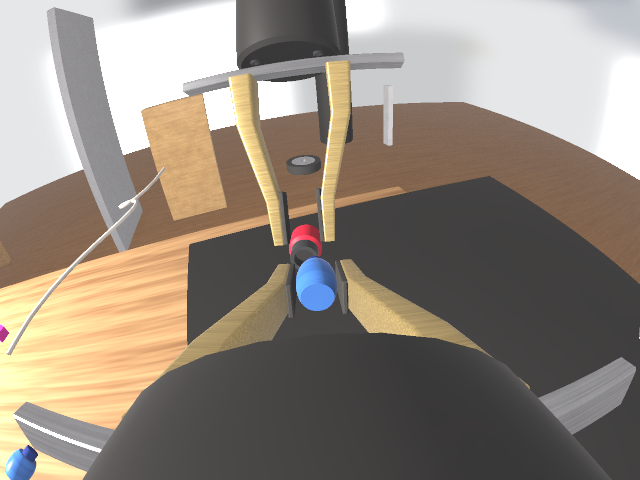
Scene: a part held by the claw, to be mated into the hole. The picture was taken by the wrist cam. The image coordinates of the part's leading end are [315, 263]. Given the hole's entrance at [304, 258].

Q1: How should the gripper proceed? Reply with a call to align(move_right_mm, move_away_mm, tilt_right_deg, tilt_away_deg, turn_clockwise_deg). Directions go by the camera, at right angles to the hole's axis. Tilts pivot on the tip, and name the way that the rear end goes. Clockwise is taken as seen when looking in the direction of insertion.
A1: align(-5.6, 1.7, -4, 2, 0)

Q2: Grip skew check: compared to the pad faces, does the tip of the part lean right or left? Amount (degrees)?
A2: 0°
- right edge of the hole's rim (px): [314, 259]
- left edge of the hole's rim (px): [293, 257]
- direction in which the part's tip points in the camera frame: [-0.05, -0.43, 0.90]
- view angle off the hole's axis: 32°
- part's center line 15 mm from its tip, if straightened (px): [313, 281]
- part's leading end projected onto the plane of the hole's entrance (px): [315, 256]
